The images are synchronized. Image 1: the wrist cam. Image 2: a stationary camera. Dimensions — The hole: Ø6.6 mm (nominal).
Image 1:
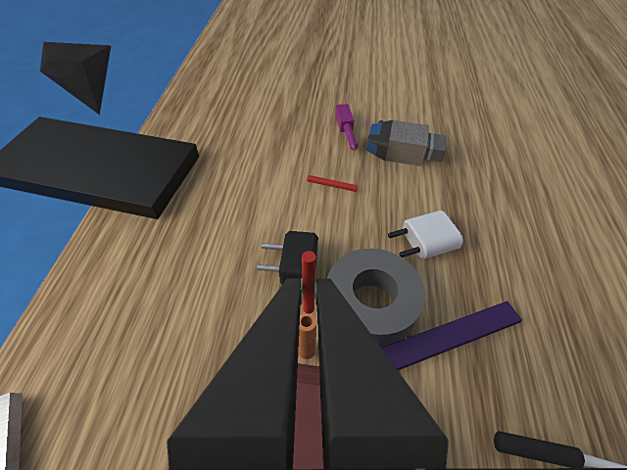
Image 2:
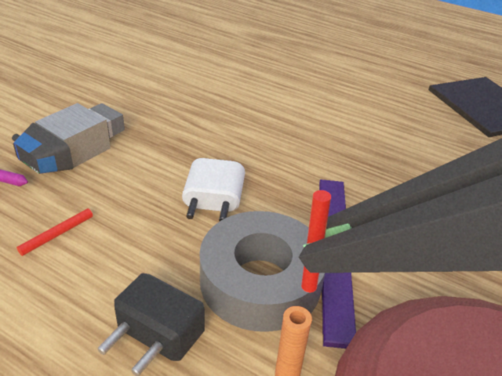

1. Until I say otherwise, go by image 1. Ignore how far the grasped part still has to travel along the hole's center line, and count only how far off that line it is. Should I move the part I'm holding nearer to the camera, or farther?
I should move it farther.
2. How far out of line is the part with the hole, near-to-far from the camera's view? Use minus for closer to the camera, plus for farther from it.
-2.0 mm
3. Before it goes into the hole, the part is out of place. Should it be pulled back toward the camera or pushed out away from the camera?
Pushed out
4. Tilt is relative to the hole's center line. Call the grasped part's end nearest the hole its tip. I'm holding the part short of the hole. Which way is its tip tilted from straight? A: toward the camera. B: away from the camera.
A
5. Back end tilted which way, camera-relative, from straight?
Away from the camera.
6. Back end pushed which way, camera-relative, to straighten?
Toward the camera.
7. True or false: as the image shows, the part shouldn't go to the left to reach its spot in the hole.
False
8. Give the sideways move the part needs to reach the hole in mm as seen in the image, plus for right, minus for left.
-1.2 mm
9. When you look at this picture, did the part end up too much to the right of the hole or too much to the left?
right
